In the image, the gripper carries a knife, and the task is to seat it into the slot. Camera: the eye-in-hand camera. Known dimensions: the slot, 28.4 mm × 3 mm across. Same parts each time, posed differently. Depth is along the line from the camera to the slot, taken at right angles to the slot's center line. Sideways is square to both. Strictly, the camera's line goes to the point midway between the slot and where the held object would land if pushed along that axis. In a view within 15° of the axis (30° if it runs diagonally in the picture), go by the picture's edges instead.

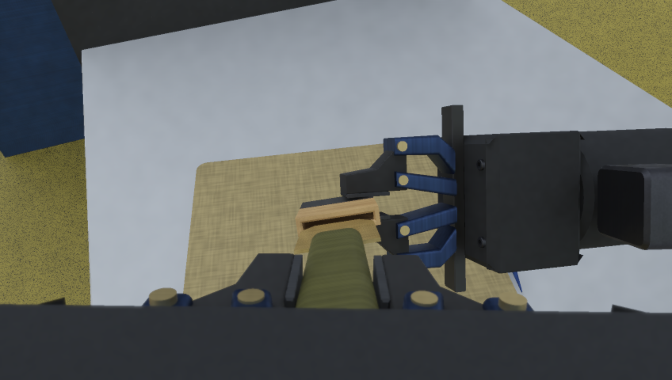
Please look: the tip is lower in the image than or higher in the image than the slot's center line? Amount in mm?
Higher, 0.6 mm

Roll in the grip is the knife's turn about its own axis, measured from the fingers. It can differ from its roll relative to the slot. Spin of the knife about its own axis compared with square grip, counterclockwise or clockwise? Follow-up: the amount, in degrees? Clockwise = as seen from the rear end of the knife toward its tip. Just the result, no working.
Counterclockwise, 9°

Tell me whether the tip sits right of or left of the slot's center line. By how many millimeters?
Left, 0.3 mm

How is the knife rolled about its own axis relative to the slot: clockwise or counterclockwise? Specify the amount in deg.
0°

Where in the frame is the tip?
(337, 223)

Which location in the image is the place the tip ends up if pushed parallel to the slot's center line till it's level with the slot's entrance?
(337, 219)

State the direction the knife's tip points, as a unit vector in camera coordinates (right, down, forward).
[0.00, -0.12, 0.99]

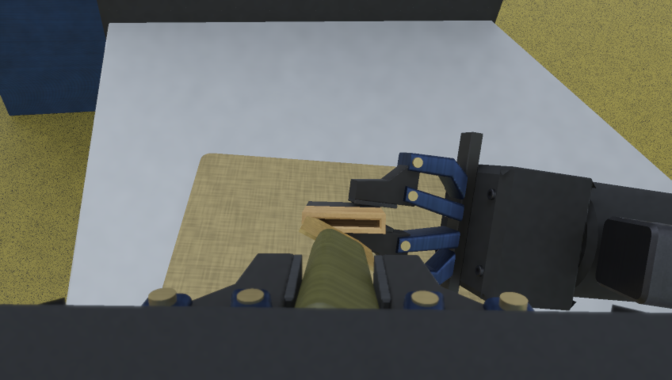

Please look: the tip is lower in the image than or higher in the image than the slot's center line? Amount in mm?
Lower, 1.9 mm

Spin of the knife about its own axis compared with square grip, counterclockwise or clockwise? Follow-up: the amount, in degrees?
Clockwise, 28°

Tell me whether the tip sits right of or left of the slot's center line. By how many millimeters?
Left, 2.1 mm

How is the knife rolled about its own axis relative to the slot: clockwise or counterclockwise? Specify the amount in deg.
Clockwise, 27°

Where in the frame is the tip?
(338, 230)

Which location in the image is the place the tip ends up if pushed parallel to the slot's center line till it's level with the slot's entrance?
(338, 227)

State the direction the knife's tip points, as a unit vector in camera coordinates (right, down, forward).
[0.01, -0.08, 1.00]

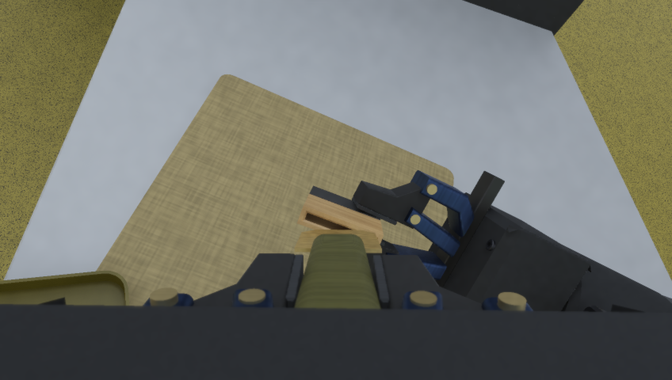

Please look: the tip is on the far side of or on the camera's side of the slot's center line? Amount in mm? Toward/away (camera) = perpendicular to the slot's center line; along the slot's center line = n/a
Camera's side, 0.4 mm

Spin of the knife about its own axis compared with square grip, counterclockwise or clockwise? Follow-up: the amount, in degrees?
0°

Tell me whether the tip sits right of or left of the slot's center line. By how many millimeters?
Left, 0.6 mm

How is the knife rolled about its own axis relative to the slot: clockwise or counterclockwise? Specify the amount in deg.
Counterclockwise, 20°

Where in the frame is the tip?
(338, 230)

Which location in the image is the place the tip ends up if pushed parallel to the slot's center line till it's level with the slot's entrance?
(338, 228)

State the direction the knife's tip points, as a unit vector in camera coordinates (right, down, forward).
[0.01, -0.08, 1.00]

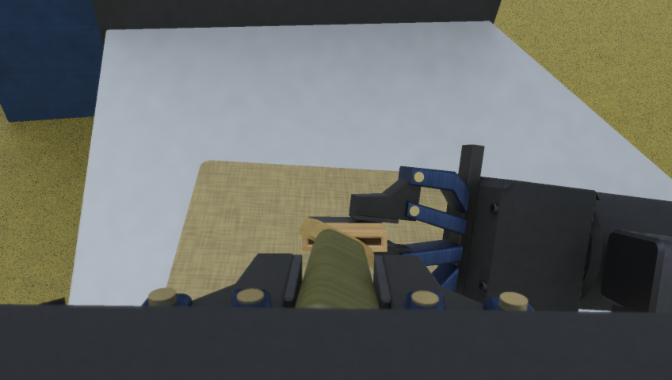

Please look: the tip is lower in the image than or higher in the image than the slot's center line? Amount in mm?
Higher, 4.9 mm

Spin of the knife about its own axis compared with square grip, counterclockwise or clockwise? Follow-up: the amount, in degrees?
Clockwise, 25°

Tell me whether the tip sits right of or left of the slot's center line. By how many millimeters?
Left, 2.4 mm

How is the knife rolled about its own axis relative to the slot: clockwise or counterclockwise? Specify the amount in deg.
Clockwise, 25°

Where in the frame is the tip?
(338, 230)

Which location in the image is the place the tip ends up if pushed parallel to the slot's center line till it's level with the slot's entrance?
(338, 229)

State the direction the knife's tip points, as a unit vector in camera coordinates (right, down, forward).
[0.01, -0.08, 1.00]

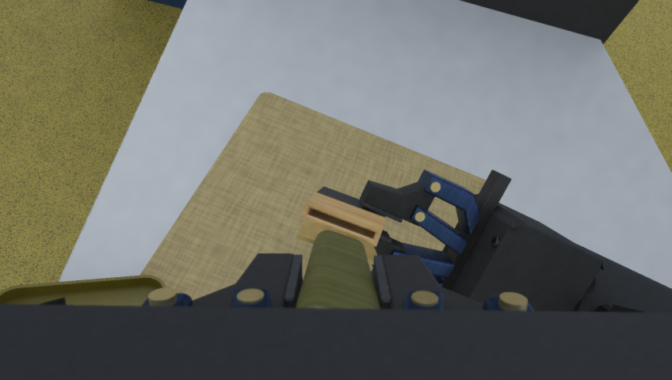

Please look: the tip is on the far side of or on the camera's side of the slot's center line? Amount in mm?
Camera's side, 0.3 mm

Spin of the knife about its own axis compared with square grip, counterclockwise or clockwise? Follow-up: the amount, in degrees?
Clockwise, 18°

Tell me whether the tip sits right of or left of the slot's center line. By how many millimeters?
Right, 0.5 mm

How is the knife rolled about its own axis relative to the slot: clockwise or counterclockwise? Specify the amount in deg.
0°

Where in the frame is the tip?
(338, 230)

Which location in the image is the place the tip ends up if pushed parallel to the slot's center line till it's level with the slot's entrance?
(342, 223)

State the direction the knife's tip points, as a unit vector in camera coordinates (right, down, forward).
[0.01, -0.08, 1.00]
